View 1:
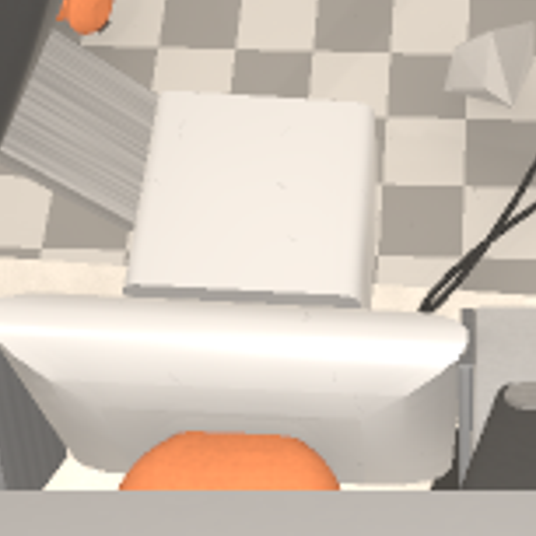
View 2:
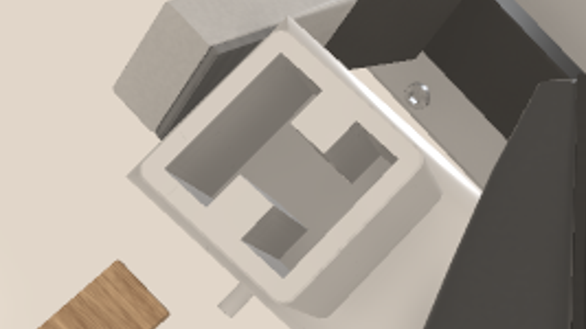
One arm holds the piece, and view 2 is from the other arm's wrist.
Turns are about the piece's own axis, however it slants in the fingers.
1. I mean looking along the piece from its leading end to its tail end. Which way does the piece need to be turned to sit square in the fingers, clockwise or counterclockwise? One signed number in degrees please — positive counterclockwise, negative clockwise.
-4
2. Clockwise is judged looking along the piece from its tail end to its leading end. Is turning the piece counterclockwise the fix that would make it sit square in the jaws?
Yes
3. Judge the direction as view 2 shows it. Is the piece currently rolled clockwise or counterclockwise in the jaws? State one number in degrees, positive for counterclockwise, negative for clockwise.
4
